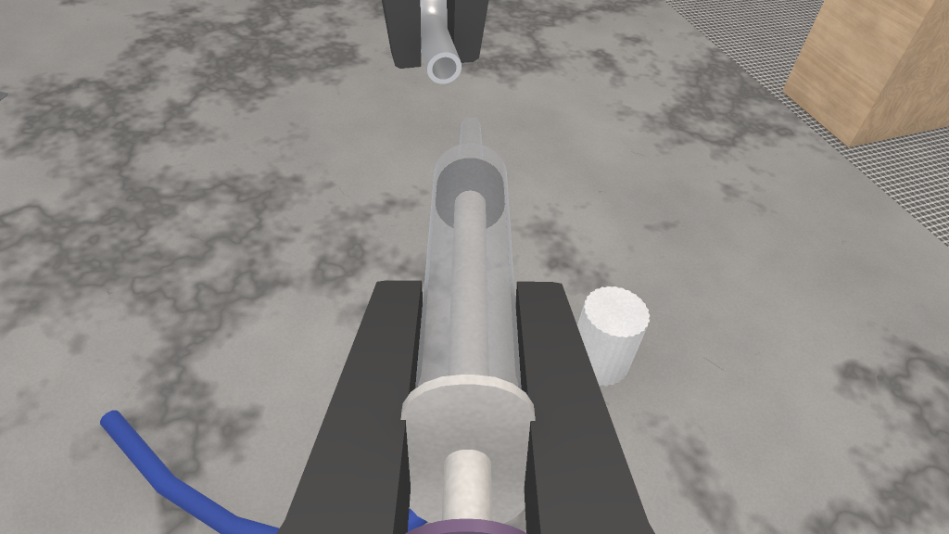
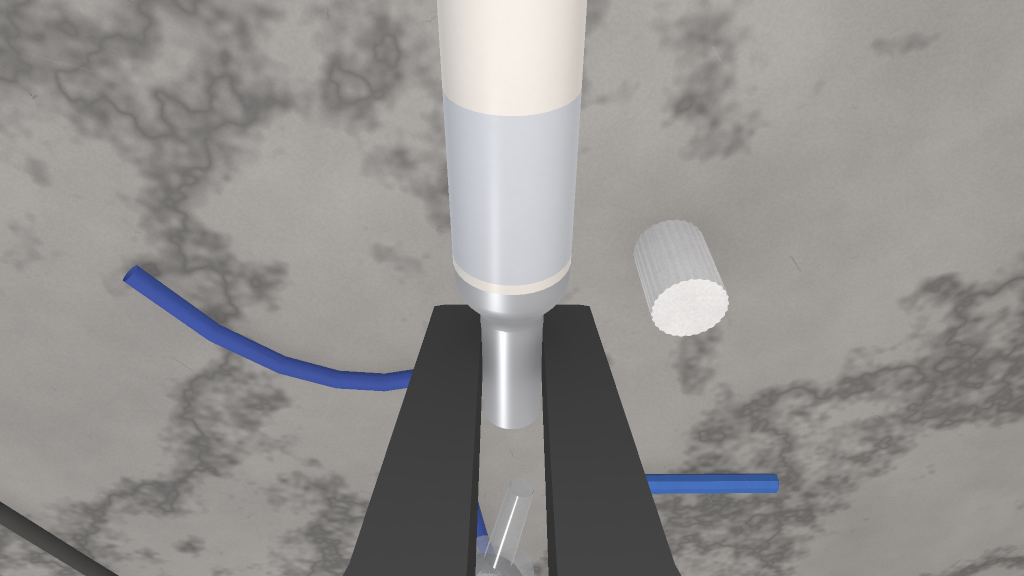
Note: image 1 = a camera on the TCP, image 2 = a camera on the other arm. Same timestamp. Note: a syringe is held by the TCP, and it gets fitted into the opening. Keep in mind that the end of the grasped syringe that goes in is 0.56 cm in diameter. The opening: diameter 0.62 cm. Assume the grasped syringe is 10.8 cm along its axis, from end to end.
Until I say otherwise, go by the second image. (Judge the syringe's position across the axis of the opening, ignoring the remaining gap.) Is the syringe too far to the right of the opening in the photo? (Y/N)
Y
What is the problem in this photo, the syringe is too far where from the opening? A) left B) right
B
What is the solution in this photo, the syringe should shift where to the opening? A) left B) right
A
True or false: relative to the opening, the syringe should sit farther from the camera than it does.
False
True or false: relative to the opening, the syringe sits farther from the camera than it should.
True
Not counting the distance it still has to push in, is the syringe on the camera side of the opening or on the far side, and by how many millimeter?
On the far side, 1.7 mm.
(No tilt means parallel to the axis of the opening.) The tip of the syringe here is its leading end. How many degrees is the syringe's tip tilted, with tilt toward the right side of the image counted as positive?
13°
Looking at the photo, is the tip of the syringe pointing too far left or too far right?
It's pointing too far right.
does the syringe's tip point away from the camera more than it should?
yes
